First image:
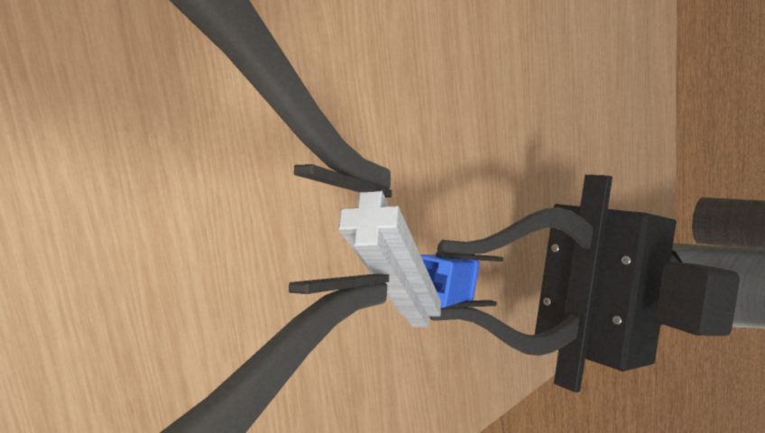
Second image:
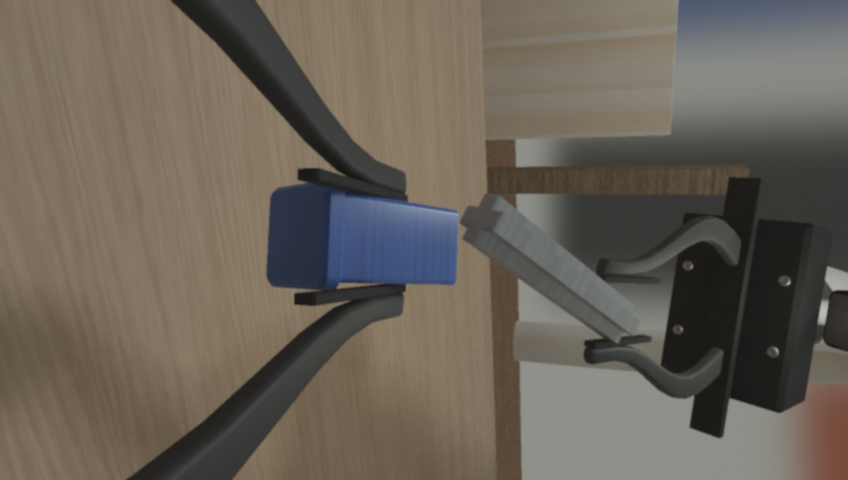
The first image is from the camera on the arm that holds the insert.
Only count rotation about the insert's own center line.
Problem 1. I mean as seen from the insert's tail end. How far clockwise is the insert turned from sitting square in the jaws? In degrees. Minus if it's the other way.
-3
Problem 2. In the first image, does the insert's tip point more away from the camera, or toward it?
away
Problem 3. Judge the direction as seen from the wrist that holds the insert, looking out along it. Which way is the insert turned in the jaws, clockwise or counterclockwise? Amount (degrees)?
counterclockwise, 3°
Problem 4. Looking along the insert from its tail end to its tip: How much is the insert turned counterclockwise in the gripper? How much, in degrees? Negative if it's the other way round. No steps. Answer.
3
